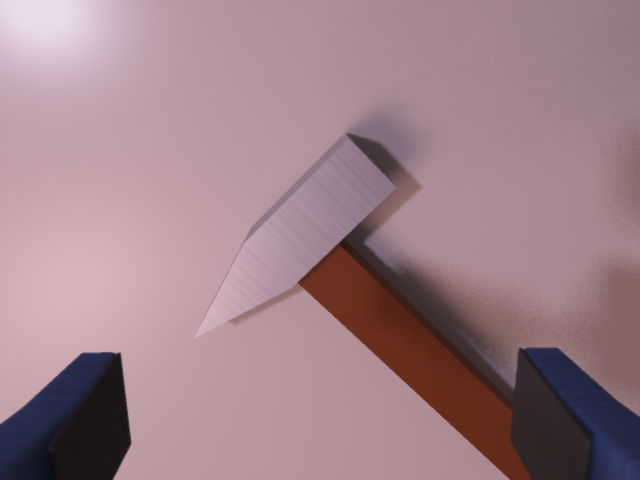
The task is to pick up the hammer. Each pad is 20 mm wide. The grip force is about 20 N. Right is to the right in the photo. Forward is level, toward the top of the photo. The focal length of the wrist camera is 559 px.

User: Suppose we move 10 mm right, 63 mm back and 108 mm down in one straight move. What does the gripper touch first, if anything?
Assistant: Nothing

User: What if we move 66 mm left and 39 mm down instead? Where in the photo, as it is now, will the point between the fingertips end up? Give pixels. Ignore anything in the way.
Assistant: (64, 316)

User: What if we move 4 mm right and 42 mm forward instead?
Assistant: (344, 182)

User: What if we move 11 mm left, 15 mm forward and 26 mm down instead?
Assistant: (270, 276)

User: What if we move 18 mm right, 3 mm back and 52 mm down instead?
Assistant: (383, 307)

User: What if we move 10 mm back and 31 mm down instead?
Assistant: (319, 365)

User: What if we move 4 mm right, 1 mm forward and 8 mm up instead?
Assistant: (340, 412)
